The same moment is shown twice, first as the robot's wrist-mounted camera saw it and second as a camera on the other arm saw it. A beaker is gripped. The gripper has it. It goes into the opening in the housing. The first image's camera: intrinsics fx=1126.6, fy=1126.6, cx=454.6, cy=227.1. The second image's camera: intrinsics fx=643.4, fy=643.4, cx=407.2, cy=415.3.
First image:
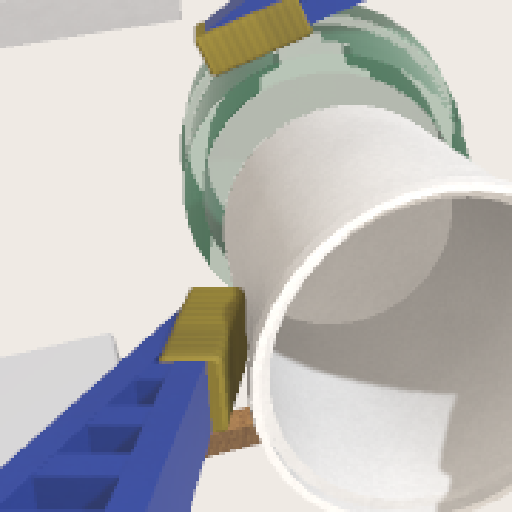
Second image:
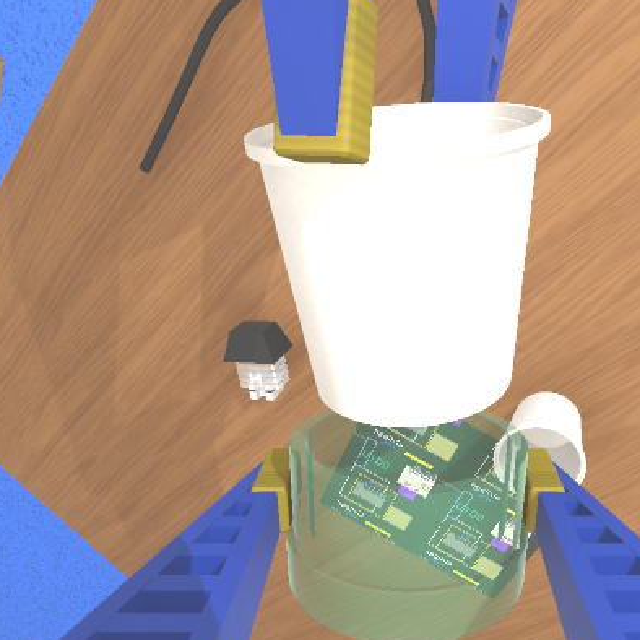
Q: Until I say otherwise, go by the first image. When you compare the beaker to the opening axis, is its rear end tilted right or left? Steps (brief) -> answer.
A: Leading end at [343, 220]
30 mm back along its center line: [409, 313]
If it were straight, that would be at [360, 316]
The difference has a component of 48.3 px right
At about 8.0 px/mm, that's 48.3 / 8.0 = 6.0 mm
Its rear end leans asin(6.0 / 30) = 12° that way, so its leading end points left
Answer: Right

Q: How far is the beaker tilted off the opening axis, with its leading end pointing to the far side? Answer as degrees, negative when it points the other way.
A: -2

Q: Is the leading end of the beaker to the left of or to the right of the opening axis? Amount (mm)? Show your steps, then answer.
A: Leading end at [343, 220], opening at [331, 193]
Gap along the axis ≈ 13.4 mm
Pushed straight in, it lands at [338, 186]
Its miss has a component of 8.0 px right
Scale that way ≈ 6.31 px/mm
Offset = 8.0 / 6.31 = 1.3 mm
Answer: Right, 1.3 mm

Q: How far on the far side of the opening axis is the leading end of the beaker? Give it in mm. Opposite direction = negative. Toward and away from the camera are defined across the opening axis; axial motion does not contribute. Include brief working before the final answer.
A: The first image: leading end at [343, 220], opening at [331, 193]
The second image: leading end at [413, 374], opening at [408, 438]
Let g be the gap along the axis, d the offset away from the first image's camera, and s the offset to the right in the first image
s ≈ 1.3 mm
In the first image it looks 4.2 mm out along the axis: 0.38 g + 0.92 d - 0.01 s = 4.2
In the second image it looks 11.8 mm out along the axis: 0.92 g + 0.1 d - 0.38 s = 11.8
Solving: g = 13.5 mm, d = -1.0 mm
Answer: -1.0

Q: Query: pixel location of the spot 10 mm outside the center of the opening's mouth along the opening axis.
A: [335, 218]

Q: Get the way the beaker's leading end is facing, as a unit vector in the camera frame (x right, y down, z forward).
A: [-0.36, -0.39, 0.85]

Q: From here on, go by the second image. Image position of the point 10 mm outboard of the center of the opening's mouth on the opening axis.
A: [409, 389]

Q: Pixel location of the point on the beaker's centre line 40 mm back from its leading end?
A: [397, 143]

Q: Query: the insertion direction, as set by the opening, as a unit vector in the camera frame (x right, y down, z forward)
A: [-0.02, 0.93, 0.36]

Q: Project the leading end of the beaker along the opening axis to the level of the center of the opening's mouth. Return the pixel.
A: [412, 441]

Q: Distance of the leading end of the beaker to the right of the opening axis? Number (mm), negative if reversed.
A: +0.7

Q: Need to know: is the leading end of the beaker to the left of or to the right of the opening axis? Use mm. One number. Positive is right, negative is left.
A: +0.7
